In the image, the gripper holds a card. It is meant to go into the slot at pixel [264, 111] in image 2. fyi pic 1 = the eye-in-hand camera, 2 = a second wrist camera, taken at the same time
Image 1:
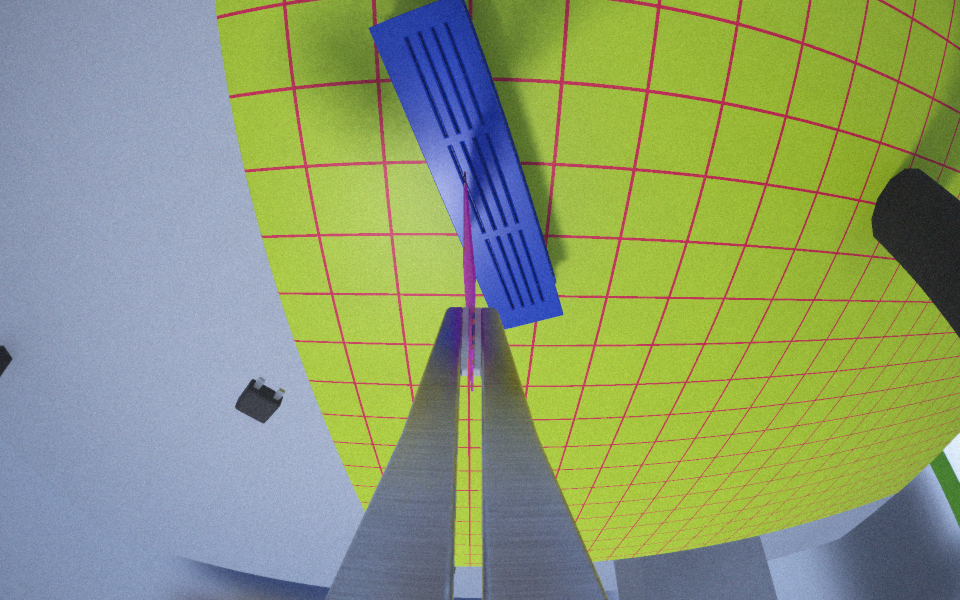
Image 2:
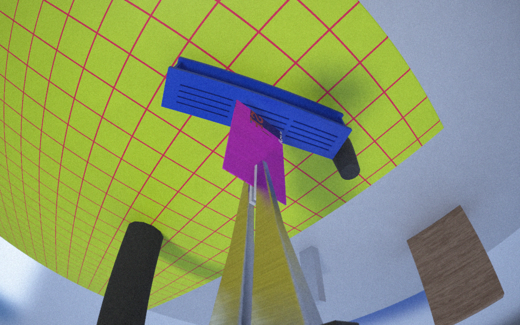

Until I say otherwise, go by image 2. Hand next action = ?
Swing the card's tail end 3° toward the camera, pivoting on its tip. Twist it 20° counterclockwise, as seen from its tail end. Shift the card 4 mm right and 5 mm away from the camera. Then slide it straight in.
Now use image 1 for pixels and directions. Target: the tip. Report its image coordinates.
(464, 221)
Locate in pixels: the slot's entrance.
(467, 191)
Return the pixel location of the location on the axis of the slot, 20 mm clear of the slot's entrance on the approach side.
(466, 208)
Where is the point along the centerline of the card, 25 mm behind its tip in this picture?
(466, 247)
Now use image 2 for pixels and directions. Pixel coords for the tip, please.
(259, 116)
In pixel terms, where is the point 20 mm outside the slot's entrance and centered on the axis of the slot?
(264, 121)
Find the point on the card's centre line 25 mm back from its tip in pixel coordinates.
(259, 132)
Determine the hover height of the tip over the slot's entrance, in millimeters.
21
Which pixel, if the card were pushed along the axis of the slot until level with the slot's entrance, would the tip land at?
(259, 106)
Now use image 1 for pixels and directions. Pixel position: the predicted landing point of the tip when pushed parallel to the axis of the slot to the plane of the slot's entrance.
(465, 202)
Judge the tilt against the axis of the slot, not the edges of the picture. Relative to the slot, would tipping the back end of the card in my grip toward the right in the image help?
No
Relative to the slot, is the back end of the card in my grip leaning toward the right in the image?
Yes
